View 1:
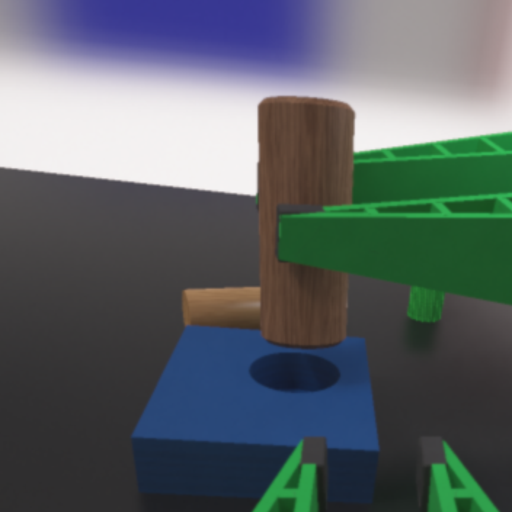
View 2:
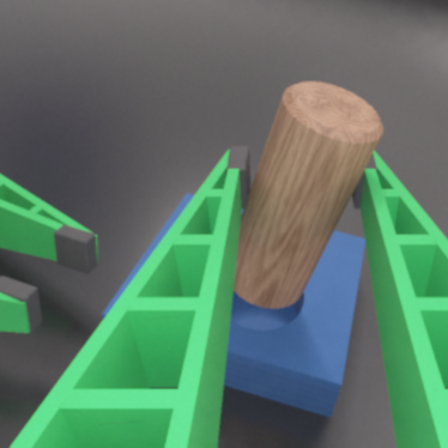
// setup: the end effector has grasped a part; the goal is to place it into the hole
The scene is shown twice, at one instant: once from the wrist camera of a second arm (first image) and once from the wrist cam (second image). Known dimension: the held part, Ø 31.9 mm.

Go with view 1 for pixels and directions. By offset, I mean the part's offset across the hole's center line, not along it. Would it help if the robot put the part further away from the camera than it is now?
No
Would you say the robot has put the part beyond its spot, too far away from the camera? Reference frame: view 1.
Yes
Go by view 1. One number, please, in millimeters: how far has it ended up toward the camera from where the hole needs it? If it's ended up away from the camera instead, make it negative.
-0.7 mm
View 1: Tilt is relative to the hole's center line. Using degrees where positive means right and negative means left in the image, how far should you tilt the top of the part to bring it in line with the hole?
2°
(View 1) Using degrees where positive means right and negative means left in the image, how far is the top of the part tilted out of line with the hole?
-2°
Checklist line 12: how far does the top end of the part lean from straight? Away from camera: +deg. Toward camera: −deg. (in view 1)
10°
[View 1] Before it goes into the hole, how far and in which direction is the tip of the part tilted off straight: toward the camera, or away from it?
10° toward the camera
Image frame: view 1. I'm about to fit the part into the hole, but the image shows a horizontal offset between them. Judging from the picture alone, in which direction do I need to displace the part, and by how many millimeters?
Left, 2.7 mm.
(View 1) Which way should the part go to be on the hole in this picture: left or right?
left
